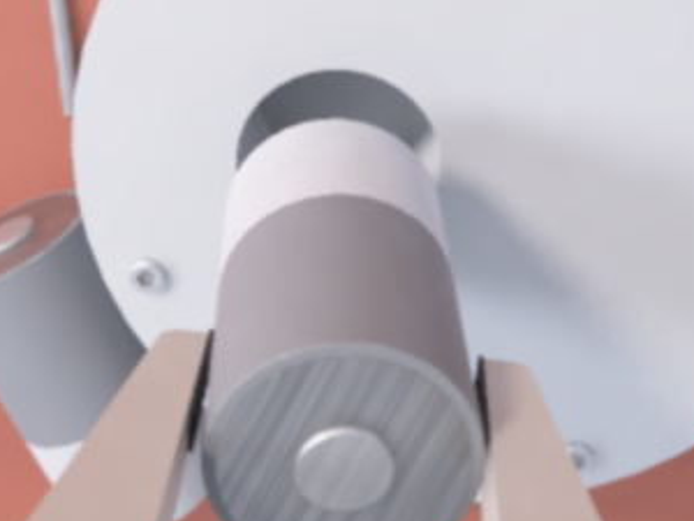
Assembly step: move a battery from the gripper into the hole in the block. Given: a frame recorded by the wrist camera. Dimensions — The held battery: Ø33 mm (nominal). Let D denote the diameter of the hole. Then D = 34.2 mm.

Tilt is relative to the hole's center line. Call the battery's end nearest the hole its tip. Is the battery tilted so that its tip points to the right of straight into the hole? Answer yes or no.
no
